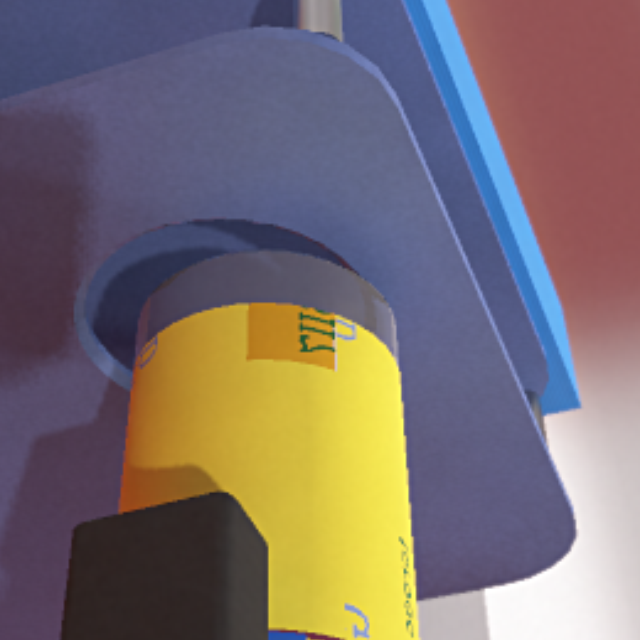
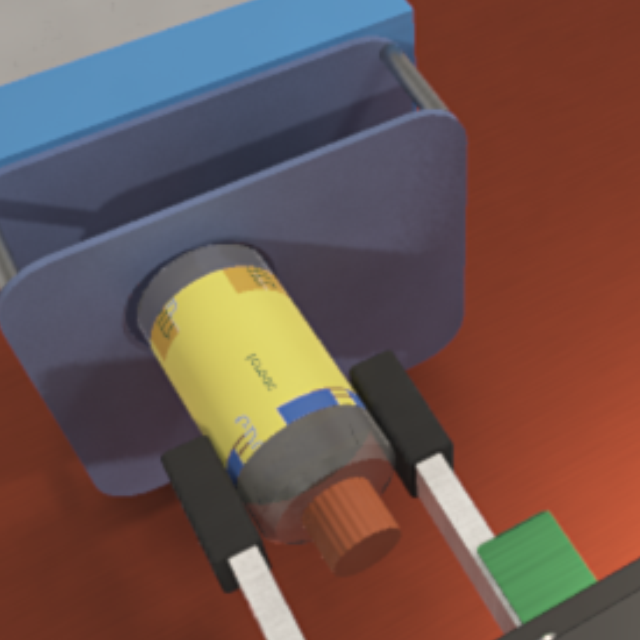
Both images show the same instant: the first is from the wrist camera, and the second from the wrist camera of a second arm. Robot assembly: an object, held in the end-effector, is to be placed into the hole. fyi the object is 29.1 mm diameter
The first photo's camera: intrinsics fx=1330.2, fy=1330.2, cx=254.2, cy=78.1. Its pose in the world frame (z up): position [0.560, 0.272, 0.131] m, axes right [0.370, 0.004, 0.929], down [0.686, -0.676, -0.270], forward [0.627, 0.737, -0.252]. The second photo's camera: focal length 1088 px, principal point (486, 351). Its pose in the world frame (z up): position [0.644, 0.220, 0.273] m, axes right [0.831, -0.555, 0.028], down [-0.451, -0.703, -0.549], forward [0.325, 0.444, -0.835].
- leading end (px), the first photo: (267, 320)
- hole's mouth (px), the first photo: (224, 324)
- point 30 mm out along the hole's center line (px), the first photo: (212, 562)
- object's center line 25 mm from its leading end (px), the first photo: (264, 522)
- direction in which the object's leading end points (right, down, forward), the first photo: [0.02, -0.68, 0.73]
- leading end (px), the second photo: (199, 288)
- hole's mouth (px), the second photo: (201, 300)
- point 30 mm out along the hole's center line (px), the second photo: (259, 404)
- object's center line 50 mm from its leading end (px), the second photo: (313, 467)
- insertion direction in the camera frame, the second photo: [-0.51, -0.73, 0.46]
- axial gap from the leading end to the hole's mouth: 1 mm
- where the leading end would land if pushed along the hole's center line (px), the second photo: (197, 286)
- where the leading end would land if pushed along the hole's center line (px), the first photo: (267, 314)
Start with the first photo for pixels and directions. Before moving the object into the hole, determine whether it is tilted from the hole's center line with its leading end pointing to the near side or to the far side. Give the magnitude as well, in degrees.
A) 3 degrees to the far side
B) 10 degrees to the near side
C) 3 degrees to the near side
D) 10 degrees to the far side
C
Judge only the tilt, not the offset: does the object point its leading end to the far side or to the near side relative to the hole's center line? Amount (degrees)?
near side, 3 degrees
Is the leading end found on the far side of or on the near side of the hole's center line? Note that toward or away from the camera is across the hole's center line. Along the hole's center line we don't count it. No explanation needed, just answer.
near side
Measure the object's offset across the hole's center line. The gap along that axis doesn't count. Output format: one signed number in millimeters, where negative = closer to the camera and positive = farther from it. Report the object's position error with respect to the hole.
-2
